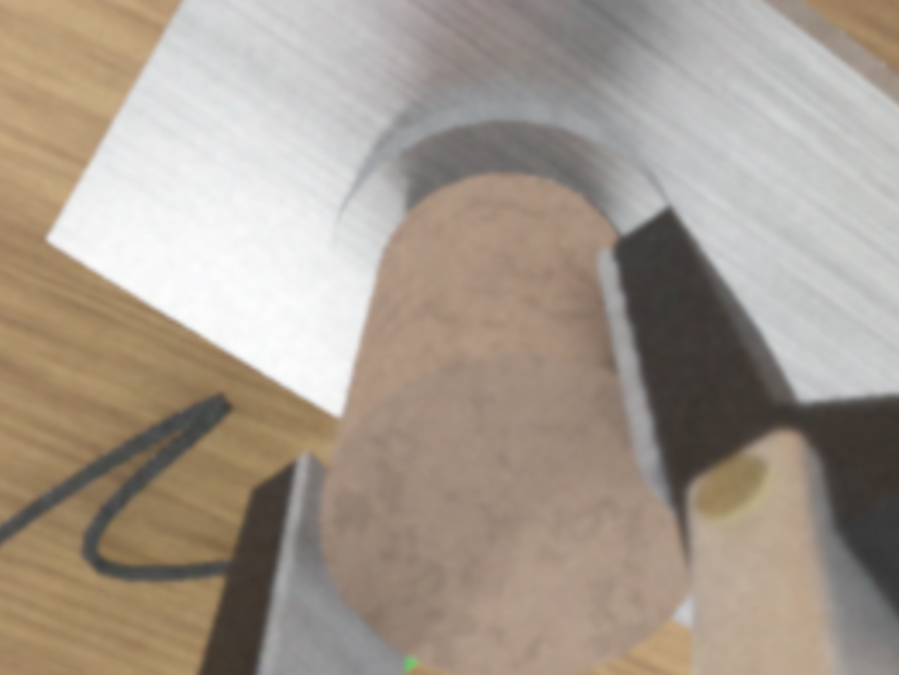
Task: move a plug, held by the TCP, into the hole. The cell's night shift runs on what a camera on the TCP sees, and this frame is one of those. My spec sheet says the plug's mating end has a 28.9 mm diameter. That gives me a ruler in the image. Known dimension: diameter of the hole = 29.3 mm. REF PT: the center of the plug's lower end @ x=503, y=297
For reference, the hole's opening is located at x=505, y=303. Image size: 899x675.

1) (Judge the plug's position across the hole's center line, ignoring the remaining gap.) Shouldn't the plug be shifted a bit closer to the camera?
No
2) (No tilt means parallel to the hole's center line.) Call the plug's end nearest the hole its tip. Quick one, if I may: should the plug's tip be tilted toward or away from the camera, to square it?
Away
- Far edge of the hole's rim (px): x=505, y=421
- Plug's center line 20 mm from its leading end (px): x=508, y=390
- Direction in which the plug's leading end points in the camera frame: [-0.01, -0.54, 0.84]
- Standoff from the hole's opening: 8.8 mm
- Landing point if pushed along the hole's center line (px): x=503, y=266
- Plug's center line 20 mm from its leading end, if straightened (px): x=502, y=383
